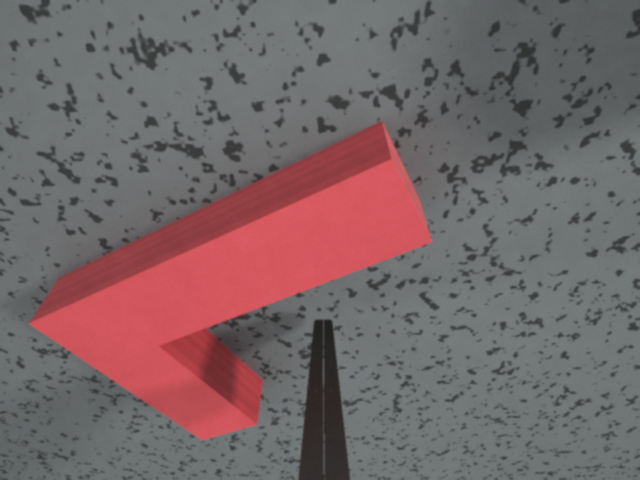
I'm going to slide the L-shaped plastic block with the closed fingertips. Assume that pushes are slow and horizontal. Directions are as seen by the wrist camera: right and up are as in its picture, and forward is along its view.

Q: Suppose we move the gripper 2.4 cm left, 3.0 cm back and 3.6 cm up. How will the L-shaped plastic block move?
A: It slides, and turns counterclockwise by about 25° (seen from above).
